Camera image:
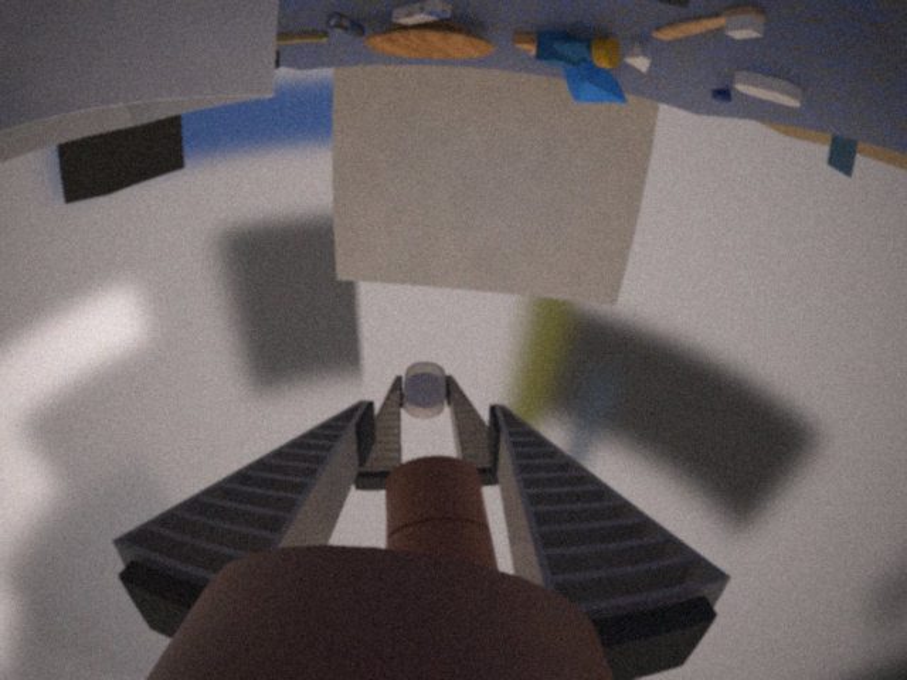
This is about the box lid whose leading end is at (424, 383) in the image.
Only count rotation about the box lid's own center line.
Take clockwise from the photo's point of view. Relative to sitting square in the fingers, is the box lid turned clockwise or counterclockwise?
clockwise
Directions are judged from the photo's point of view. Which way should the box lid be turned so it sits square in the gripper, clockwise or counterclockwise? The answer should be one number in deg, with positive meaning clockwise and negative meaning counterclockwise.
-6
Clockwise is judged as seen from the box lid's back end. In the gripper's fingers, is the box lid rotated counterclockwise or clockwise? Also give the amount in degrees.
6 degrees counterclockwise
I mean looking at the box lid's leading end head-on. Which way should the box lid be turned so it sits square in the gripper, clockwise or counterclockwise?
counterclockwise
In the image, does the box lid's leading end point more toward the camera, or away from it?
toward
